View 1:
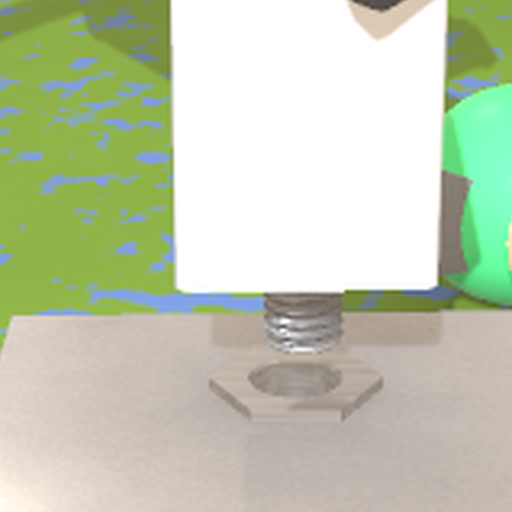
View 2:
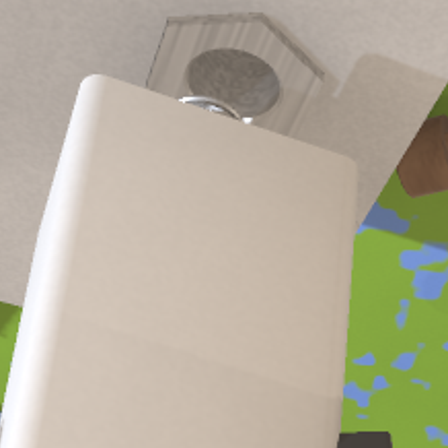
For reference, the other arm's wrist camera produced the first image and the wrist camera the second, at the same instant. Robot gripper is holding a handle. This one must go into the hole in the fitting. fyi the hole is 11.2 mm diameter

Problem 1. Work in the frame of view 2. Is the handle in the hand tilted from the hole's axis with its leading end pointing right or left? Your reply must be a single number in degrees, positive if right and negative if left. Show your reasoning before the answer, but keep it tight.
Leading end at (205, 123)
30 mm back along its center line: (176, 326)
If it were straight, that would be at (176, 326)
The difference has a component of 0.0 px left
At about 9.63 px/mm, that's 0.0 / 9.63 = 0.0 mm
Its tail end leans asin(0.0 / 30) = 0° that way
=> 0

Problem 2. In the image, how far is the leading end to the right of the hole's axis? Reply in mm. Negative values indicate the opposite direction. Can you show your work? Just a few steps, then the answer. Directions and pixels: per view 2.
Leading end at (205, 123), hole at (233, 87)
Gap along the axis ≈ 6.6 mm
Pushed straight in, it lands at (210, 84)
Its miss has a component of 23.2 px left
Scale that way ≈ 8.45 px/mm
Offset = 23.2 / 8.45 = 2.7 mm
=> -2.7

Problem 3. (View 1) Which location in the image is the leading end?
(303, 338)

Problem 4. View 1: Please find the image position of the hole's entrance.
(295, 376)

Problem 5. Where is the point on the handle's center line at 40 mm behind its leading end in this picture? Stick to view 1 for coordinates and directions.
(305, 21)

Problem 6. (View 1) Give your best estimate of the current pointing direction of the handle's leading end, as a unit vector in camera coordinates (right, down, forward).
[0.06, 0.88, 0.47]

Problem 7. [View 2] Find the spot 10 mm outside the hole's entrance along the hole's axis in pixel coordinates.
(226, 147)

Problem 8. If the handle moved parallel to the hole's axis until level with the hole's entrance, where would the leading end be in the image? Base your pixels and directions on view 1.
(302, 385)

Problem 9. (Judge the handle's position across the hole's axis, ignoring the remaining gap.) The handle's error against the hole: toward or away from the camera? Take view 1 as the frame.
Toward

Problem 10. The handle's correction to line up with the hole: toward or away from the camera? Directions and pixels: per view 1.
Away
